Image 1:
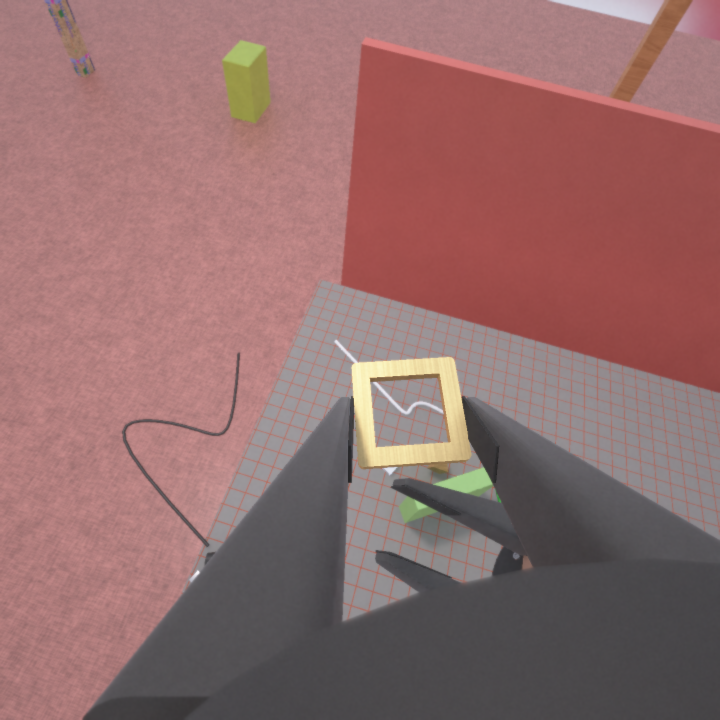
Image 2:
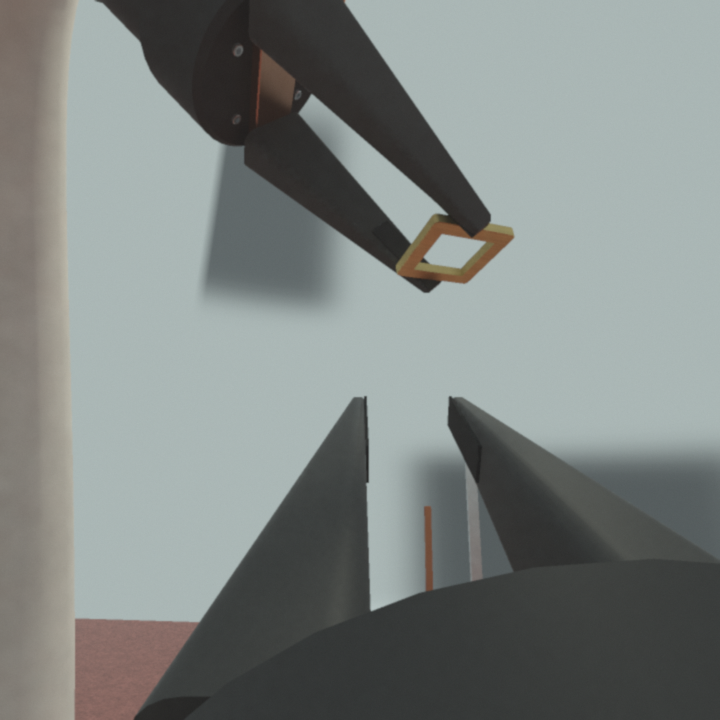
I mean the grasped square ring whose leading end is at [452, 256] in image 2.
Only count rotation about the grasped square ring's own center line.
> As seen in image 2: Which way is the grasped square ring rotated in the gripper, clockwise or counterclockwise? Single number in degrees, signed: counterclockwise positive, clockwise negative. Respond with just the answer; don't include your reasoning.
-4.0

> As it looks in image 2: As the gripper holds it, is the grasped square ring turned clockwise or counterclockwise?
clockwise
